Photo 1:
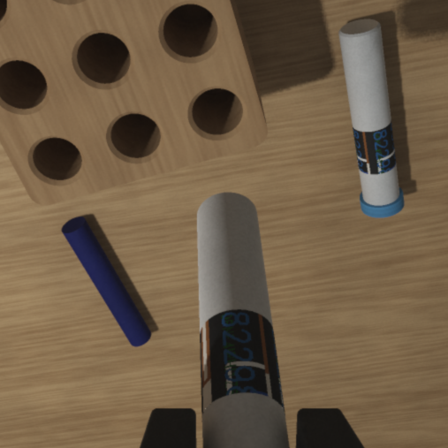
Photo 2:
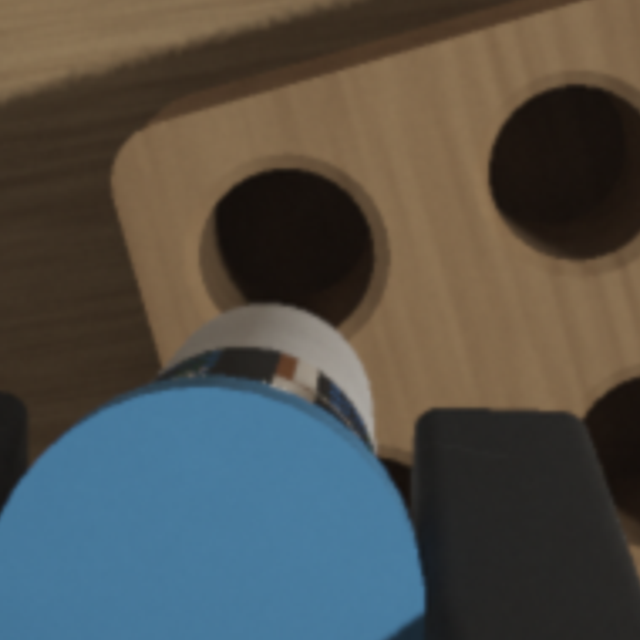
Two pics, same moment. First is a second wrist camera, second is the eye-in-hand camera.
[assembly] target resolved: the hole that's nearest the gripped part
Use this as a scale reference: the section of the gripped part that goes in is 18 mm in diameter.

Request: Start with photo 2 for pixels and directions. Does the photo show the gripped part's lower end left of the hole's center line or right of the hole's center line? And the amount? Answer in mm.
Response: 0.1 mm left

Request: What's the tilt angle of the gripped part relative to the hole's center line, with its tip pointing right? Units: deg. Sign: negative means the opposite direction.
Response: 0

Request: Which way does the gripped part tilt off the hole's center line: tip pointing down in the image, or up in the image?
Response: down

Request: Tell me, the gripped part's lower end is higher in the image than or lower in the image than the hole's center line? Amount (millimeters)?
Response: 4.0 mm lower

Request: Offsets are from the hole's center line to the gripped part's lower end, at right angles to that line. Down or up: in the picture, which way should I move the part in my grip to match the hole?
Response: up
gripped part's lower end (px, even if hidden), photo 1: (226,214)
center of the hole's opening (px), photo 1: (217,113)
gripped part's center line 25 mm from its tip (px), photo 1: (231,271)
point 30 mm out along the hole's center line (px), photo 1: (220,150)
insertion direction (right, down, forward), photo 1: [0.00, -0.55, 0.83]
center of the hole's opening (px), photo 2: (286,257)
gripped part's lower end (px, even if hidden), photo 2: (266,409)
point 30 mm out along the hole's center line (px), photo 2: (280,291)
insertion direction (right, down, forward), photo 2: [0.01, -0.02, 1.00]
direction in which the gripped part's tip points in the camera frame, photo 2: [0.02, 0.05, 1.00]
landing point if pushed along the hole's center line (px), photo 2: (285,292)
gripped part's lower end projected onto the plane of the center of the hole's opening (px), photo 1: (217,104)
